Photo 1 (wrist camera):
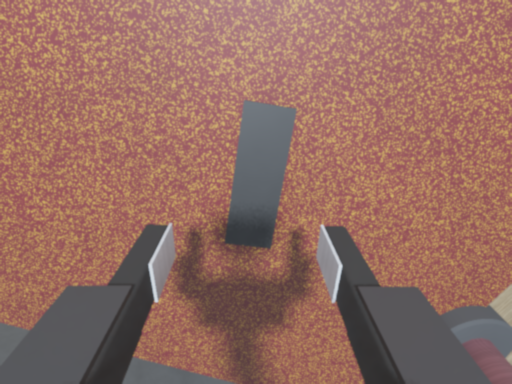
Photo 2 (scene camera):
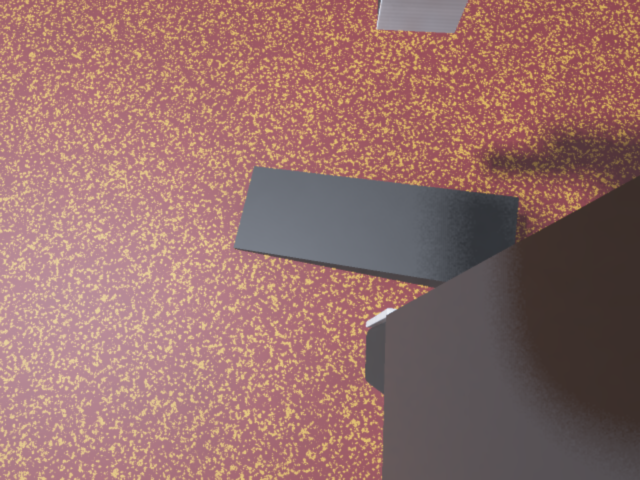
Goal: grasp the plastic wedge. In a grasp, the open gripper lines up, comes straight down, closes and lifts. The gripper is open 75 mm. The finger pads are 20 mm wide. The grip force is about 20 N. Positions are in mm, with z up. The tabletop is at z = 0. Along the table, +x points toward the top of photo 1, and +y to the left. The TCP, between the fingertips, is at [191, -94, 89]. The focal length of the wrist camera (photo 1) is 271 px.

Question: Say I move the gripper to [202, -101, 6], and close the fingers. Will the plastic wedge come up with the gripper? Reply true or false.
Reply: true

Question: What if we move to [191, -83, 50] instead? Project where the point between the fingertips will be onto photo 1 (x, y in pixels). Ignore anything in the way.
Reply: [230, 205]

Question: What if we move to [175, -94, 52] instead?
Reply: [247, 228]

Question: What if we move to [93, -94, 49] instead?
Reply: [248, 312]

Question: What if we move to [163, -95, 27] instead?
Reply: [249, 224]

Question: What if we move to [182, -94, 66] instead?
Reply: [247, 230]

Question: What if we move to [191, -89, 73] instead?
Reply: [238, 223]

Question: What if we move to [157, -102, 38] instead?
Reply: [258, 238]
